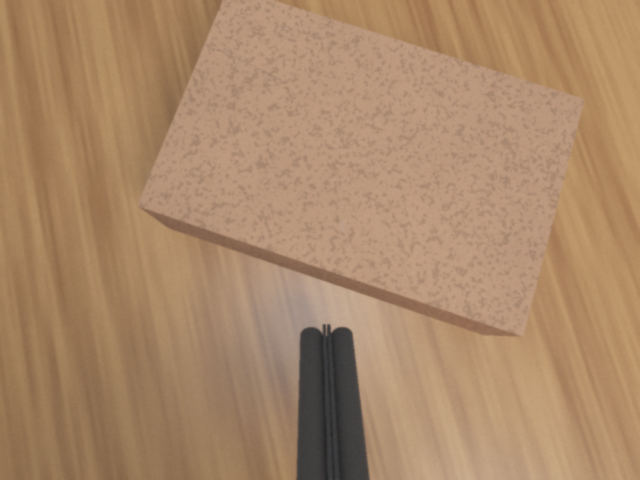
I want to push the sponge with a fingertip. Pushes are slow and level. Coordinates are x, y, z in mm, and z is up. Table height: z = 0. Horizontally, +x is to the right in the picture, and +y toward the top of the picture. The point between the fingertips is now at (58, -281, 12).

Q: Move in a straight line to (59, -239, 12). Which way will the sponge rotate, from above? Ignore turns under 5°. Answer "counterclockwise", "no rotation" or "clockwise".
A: clockwise

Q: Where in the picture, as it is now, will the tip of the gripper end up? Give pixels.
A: (328, 194)

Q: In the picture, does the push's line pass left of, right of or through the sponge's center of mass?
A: Left of it

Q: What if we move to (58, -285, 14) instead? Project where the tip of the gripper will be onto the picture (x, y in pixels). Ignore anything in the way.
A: (326, 376)

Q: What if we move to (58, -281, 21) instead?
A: (327, 361)
